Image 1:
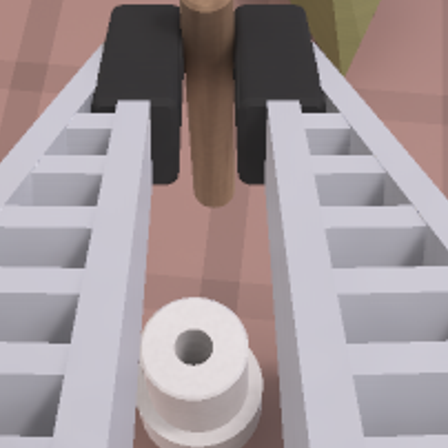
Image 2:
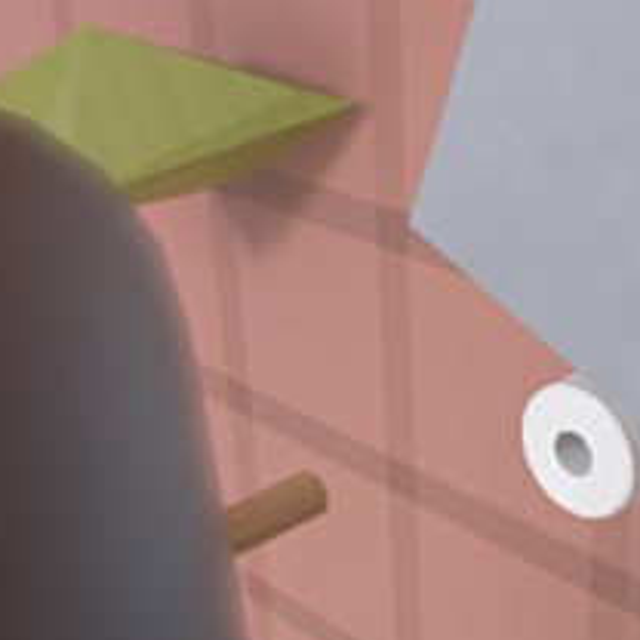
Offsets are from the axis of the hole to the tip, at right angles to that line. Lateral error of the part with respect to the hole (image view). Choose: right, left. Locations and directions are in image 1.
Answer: Right

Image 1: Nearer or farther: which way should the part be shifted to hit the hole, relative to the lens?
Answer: Nearer
